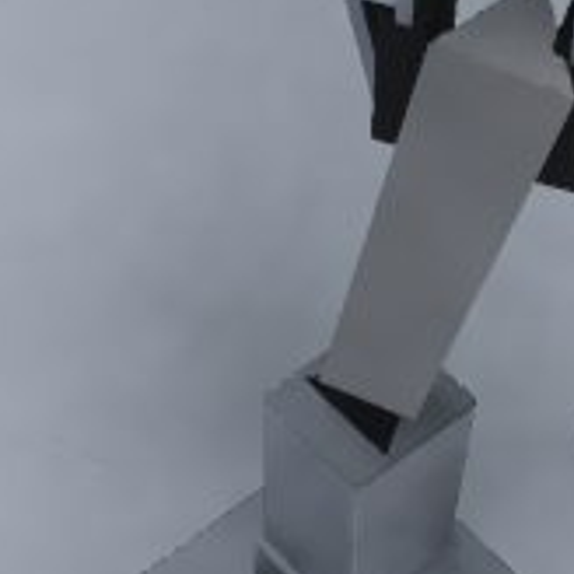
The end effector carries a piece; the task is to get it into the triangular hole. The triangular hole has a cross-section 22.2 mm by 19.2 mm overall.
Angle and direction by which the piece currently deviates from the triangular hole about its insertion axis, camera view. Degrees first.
28° counterclockwise
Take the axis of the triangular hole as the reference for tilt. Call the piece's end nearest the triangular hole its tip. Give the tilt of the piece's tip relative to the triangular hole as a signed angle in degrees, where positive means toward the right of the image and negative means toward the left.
-7°
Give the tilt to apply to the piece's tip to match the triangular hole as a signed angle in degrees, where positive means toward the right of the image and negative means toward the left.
+7°
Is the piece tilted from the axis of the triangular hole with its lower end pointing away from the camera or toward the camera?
away
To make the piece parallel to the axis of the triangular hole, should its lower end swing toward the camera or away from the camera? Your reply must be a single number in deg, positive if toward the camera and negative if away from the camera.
13
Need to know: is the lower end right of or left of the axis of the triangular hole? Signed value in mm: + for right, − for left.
0.7
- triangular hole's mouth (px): (370, 397)
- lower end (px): (376, 376)
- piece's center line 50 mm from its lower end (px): (429, 247)
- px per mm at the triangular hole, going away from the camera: 4.6
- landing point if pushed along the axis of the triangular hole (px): (374, 393)
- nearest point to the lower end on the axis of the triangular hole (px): (371, 380)
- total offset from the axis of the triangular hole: 1.2 mm
